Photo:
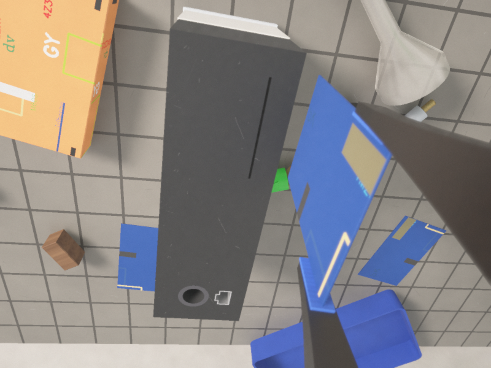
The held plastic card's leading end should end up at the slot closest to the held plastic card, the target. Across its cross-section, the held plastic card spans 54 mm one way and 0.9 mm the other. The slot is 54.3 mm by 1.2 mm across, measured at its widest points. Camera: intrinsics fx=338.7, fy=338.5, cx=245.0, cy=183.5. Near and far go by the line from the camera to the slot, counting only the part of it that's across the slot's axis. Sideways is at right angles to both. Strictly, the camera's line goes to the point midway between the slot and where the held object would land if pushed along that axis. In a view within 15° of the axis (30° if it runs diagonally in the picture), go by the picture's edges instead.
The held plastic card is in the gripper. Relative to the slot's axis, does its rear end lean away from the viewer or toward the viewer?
toward
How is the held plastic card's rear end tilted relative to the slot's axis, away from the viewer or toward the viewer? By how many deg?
4.1 degrees toward
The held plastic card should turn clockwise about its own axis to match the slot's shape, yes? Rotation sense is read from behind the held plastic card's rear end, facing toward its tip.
no
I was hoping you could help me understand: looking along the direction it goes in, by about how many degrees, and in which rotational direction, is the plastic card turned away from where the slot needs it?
1.9° clockwise
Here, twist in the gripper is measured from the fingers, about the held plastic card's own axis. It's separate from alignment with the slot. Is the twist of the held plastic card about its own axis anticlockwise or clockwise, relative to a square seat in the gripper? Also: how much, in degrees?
0.0 degrees
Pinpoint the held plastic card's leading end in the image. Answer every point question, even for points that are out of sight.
(302, 130)
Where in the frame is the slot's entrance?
(258, 132)
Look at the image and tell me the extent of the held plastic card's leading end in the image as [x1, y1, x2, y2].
[288, 77, 319, 175]
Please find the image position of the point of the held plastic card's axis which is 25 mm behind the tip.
(312, 149)
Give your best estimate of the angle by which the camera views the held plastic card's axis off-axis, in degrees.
21.9
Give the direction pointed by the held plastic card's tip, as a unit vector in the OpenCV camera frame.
[-0.01, -0.48, 0.88]
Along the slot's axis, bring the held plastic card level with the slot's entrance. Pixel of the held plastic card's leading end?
(301, 127)
